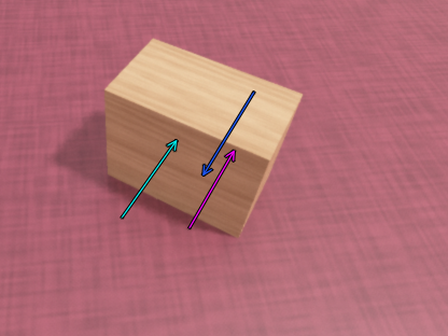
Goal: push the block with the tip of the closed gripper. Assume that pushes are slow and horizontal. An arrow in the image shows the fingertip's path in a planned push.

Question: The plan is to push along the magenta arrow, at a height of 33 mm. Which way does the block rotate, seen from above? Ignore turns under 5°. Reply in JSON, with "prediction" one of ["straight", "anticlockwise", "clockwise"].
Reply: {"prediction": "anticlockwise"}
